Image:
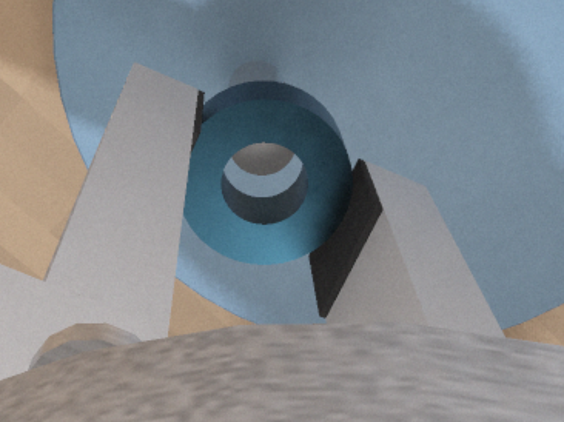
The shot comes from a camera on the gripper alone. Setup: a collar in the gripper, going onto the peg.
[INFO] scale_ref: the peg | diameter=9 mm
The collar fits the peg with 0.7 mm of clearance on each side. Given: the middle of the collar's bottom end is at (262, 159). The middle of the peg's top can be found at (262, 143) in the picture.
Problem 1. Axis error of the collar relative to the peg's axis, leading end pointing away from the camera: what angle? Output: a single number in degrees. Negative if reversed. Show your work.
Leading end at (262, 159)
10 mm back along its center line: (264, 186)
If it were straight, that would be at (264, 187)
The difference has a component of 0.4 px closer to the camera
At about 7.92 px/mm, that's 0.4 / 7.92 = 0.1 mm
Its back end leans asin(0.1 / 10) = 1° that way, so its leading end points farther from the camera
Answer: 1

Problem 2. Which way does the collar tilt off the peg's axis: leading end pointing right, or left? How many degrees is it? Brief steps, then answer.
Leading end at (262, 159)
10 mm back along its center line: (264, 186)
If it were straight, that would be at (264, 187)
The difference has a component of 0.0 px right
At about 8.46 px/mm, that's 0.0 / 8.46 = 0.0 mm
Its back end leans asin(0.0 / 10) = 0° that way
Answer: 0°

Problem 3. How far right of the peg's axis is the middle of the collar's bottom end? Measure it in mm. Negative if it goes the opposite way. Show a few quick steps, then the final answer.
Leading end at (262, 159), peg at (262, 143)
Gap along the axis ≈ 4.8 mm
Pushed straight on, it lands at (261, 147)
Its miss has a component of 1.3 px left
Scale that way ≈ 7.56 px/mm
Offset = 1.3 / 7.56 = 0.2 mm
Answer: -0.2

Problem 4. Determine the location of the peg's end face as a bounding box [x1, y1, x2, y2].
[228, 111, 296, 175]

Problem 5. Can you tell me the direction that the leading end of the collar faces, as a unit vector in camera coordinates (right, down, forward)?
[0.02, -0.28, 0.96]
